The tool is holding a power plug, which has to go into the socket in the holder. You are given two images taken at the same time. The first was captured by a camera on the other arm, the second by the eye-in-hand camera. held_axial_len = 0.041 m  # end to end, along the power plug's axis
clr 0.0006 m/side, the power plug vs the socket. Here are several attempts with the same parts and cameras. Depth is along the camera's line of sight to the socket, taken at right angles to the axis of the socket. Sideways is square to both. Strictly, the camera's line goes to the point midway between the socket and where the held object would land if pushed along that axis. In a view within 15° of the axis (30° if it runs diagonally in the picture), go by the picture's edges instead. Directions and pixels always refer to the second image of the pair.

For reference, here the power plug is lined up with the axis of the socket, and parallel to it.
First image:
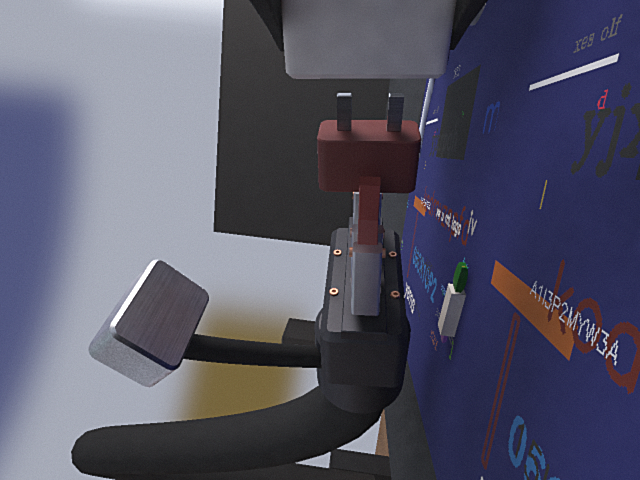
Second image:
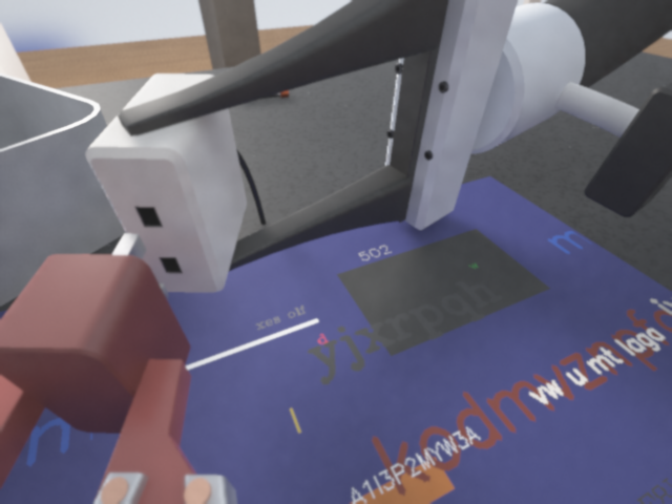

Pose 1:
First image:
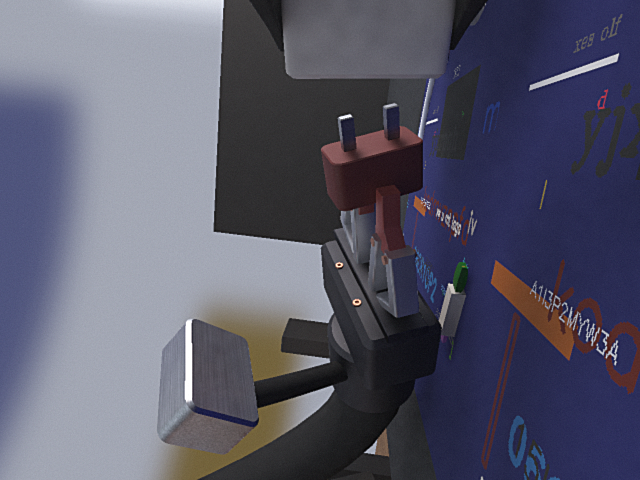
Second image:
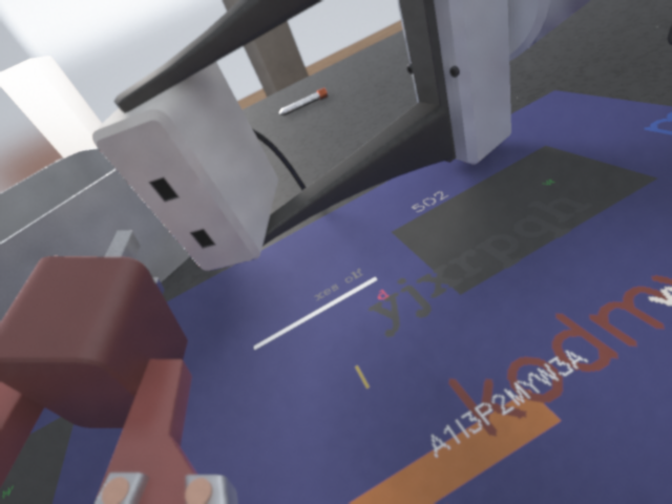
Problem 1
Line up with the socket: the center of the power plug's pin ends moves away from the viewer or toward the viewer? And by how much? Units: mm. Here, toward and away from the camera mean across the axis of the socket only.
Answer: toward, 5.3 mm

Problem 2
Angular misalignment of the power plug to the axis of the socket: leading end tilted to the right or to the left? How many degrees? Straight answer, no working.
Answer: left, 6 degrees

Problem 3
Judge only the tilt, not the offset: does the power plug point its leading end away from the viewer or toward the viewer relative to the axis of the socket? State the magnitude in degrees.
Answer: toward, 4 degrees

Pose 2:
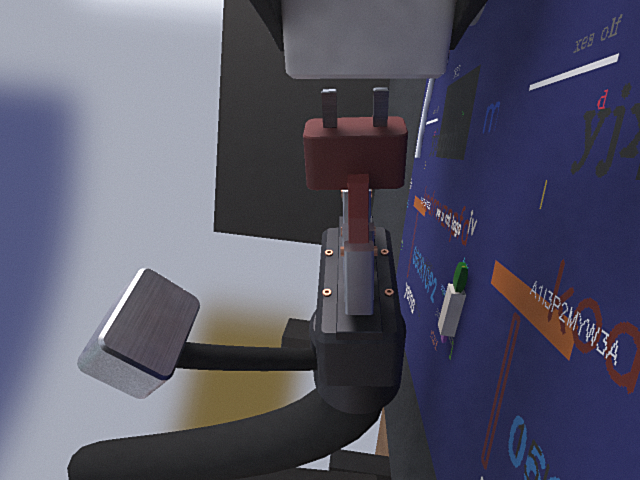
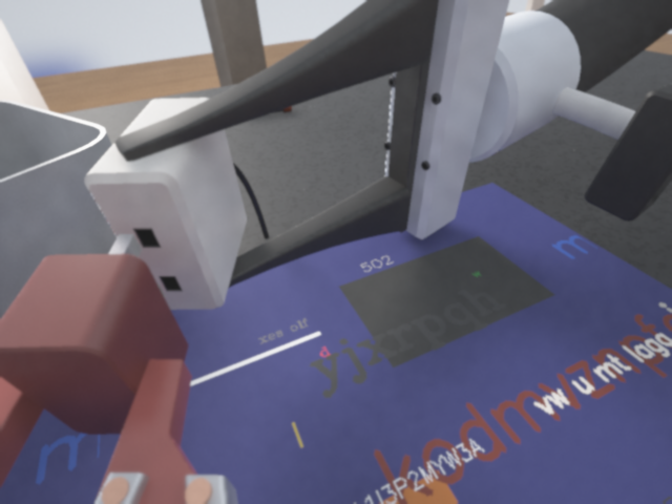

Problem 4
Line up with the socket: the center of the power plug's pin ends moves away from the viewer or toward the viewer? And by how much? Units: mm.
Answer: away, 5.6 mm

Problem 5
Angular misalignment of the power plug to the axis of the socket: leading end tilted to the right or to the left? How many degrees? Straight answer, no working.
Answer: left, 3 degrees

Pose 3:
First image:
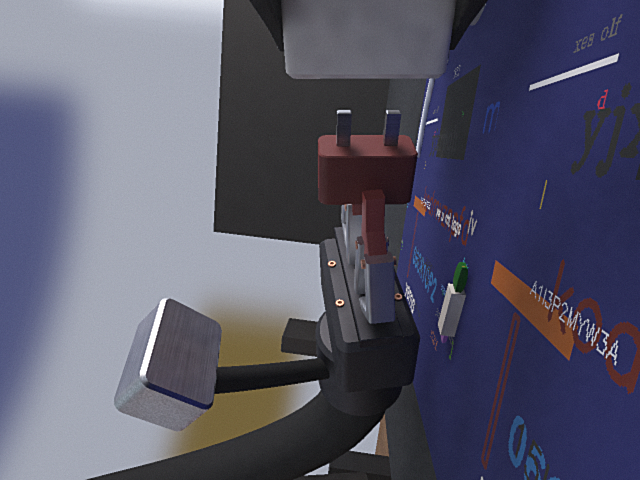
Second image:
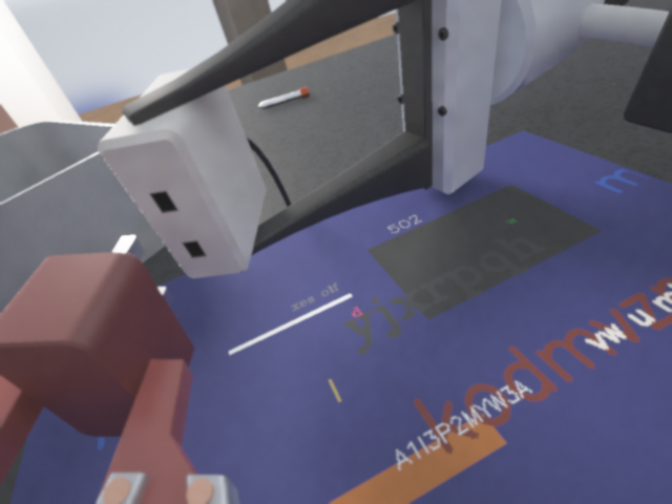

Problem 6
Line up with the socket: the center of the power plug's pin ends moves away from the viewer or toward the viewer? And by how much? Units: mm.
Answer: toward, 2.4 mm

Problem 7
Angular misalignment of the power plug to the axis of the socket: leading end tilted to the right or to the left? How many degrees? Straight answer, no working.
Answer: right, 1 degree

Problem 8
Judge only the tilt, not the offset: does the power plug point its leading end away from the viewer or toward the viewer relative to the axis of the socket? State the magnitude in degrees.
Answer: away, 2 degrees
